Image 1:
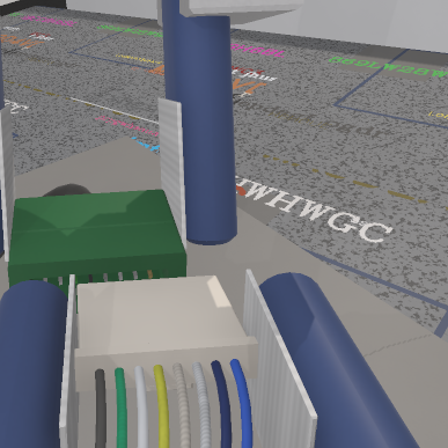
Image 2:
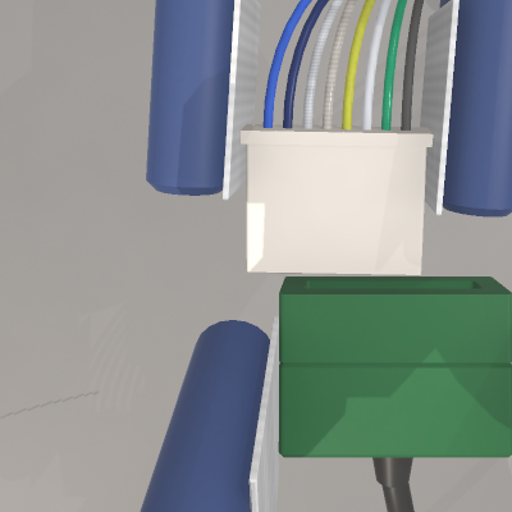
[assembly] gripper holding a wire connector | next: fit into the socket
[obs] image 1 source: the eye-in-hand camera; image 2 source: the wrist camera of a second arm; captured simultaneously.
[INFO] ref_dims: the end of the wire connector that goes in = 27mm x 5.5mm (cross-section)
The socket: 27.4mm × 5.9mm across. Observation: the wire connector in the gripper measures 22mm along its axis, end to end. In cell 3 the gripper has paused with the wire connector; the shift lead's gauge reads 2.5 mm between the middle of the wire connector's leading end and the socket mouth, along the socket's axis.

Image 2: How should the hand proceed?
Swing the wire connector's rear end 12° to the far side, pivoting on its leading end. Move the wire connector 9.1 mm right. Then slide it straight in.
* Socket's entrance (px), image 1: (99, 285)
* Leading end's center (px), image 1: (147, 291)
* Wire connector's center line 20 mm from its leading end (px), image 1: (164, 357)
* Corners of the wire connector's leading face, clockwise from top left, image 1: (76, 283), (216, 274), (216, 300), (78, 309)
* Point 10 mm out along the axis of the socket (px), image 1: (103, 324)
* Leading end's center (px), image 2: (334, 268)
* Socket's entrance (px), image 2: (391, 284)
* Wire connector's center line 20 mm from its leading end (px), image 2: (336, 144)
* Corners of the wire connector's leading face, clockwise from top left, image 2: (250, 260), (417, 263), (421, 277), (246, 273)
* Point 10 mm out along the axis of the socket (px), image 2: (391, 220)
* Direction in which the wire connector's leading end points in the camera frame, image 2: [-0.02, 0.99, 0.16]
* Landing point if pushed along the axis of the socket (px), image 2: (334, 284)
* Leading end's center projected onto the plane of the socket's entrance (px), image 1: (145, 282)
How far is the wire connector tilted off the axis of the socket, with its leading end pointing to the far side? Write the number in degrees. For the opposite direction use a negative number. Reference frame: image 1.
12
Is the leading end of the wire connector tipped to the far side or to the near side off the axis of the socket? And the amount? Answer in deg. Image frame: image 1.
Far side, 12°
